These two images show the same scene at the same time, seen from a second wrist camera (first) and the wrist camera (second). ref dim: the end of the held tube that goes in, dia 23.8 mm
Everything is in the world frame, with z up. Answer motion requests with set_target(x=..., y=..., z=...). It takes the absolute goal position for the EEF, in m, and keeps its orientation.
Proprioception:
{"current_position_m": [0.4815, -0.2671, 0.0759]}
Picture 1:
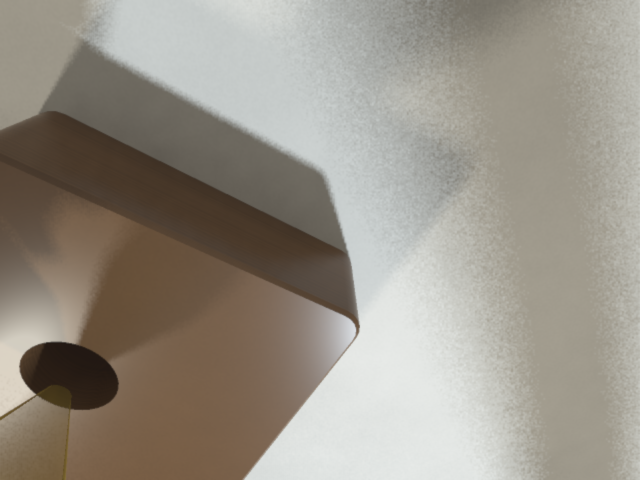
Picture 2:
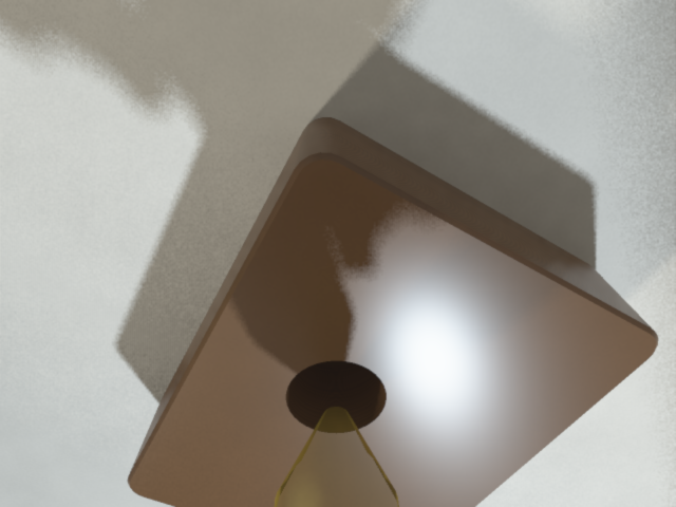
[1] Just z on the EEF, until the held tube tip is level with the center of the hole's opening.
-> set_target(x=0.4815, y=-0.2671, z=0.0707)
